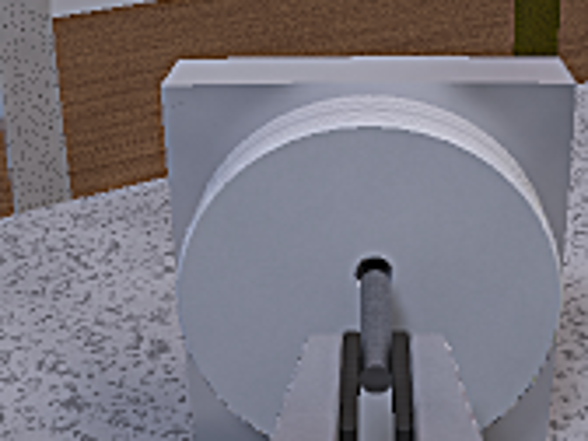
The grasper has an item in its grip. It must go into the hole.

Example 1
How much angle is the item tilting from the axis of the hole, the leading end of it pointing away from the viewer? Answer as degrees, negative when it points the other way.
0
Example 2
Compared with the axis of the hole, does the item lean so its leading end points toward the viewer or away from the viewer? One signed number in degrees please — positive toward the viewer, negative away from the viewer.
0
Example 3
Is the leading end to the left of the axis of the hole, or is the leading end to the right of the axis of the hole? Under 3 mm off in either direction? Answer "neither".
neither
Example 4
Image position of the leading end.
(375, 282)
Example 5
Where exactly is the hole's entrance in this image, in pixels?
(374, 274)
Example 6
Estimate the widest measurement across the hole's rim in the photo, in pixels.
36 px
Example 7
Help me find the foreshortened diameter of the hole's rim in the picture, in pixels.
32 px
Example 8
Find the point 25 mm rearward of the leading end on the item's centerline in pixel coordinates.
(375, 369)
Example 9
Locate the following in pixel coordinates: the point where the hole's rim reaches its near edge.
(374, 258)
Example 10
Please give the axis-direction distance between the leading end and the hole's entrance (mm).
1.7 mm
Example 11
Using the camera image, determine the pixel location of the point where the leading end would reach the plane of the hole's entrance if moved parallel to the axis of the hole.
(375, 277)
